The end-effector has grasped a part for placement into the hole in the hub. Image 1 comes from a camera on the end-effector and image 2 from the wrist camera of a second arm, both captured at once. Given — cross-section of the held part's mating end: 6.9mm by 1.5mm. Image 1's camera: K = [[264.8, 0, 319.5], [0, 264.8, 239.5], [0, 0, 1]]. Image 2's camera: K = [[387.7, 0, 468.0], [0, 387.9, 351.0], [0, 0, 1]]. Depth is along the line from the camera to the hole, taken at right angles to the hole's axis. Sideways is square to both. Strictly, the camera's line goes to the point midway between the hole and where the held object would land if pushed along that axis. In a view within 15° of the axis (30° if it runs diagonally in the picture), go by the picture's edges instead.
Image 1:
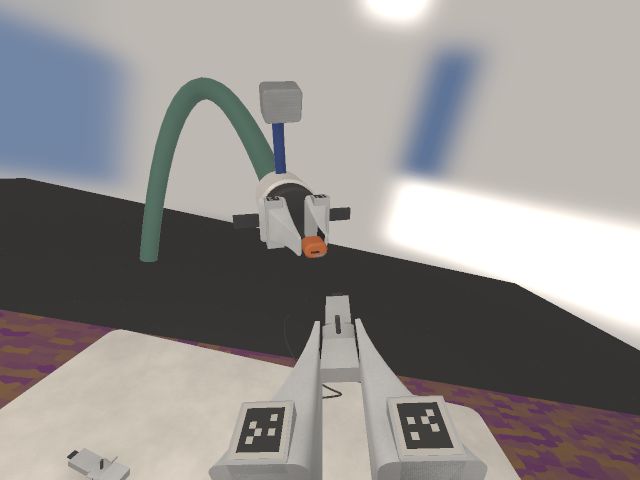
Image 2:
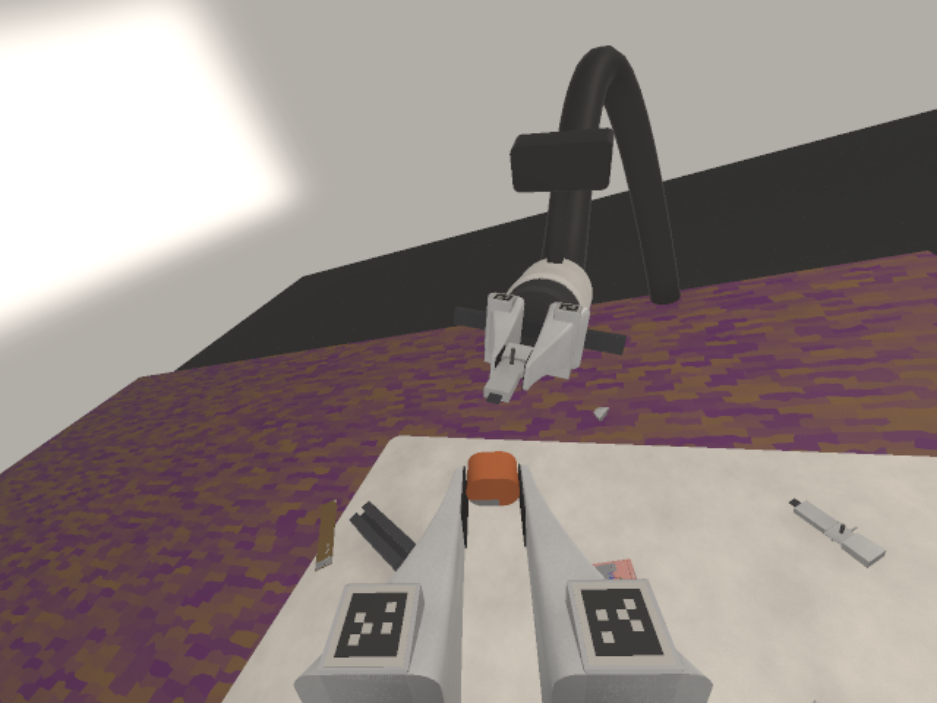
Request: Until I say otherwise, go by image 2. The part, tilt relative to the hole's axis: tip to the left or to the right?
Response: left

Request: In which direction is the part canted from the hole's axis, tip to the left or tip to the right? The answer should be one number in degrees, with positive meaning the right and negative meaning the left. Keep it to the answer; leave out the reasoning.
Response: -19.0

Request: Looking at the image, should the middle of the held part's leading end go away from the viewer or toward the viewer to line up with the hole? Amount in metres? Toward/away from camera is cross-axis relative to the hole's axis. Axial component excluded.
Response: toward, 0.0052 m

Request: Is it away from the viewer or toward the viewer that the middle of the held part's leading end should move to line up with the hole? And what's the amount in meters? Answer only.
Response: toward, 0.0052 m

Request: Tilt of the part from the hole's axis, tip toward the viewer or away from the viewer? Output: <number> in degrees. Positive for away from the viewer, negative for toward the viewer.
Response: 0.6

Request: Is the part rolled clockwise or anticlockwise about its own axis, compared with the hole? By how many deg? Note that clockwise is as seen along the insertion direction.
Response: anticlockwise, 6.6 degrees

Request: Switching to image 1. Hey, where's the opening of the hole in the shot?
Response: (315, 252)

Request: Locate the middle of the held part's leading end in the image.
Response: (337, 293)

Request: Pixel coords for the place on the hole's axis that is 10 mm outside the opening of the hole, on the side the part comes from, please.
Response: (318, 257)

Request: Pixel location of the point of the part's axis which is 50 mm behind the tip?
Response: (339, 355)

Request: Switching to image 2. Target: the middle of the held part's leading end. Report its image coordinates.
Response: (492, 401)

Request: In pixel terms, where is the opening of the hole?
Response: (495, 462)

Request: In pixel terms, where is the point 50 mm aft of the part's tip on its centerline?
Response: (516, 358)

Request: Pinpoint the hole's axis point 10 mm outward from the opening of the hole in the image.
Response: (494, 446)

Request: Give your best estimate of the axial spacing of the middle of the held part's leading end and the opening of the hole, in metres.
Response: 0.0509 m

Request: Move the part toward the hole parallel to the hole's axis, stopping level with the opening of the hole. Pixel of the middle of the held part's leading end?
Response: (495, 472)

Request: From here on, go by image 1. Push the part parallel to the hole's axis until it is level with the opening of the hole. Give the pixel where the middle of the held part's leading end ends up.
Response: (315, 257)

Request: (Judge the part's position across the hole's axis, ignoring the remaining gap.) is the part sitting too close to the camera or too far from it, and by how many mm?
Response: too far from the camera, 4.8 mm

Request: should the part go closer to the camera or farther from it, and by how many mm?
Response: closer to the camera, 4.8 mm
